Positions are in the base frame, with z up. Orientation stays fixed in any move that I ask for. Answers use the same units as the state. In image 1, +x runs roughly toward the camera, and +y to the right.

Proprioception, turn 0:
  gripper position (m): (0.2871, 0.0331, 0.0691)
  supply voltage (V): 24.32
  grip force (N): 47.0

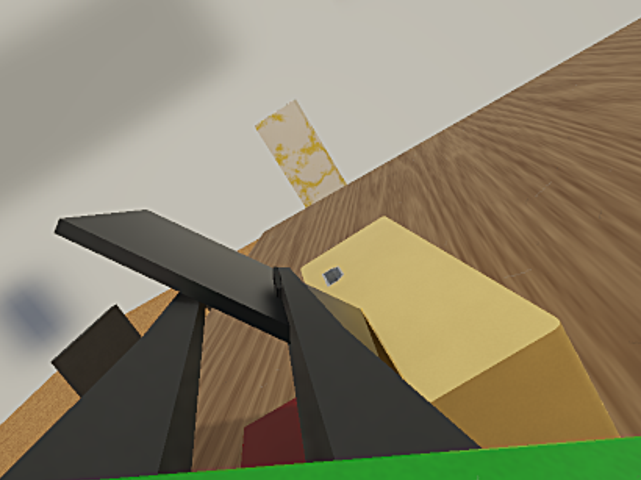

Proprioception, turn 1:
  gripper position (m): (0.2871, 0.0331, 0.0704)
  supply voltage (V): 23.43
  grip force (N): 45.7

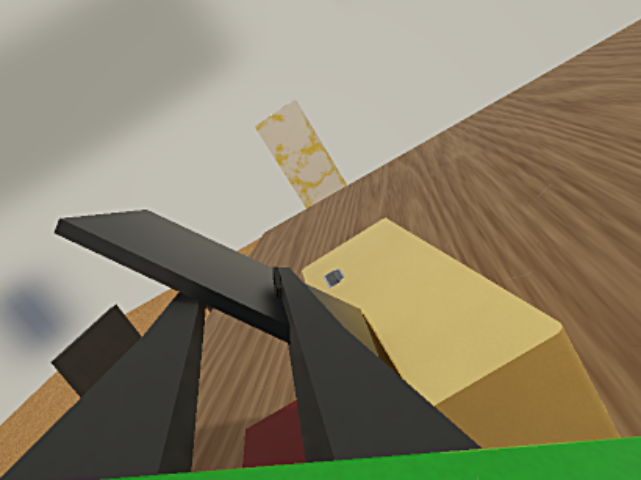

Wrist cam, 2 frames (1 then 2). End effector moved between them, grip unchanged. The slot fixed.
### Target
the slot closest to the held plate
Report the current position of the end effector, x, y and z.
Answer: (0.2871, 0.0331, 0.0704)
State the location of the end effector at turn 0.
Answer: (0.2871, 0.0331, 0.0691)
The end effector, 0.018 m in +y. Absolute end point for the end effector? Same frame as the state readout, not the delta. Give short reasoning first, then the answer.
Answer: Now at (0.2871, 0.0331, 0.0704)
Move by (0.0000, 0.0180, 0.0000)
x: 0.2871 + 0.0000 = 0.2871
y: 0.0331 + 0.0180 = 0.0511
z: 0.0704 + 0.0000 = 0.0704
So: (0.2871, 0.0511, 0.0704)
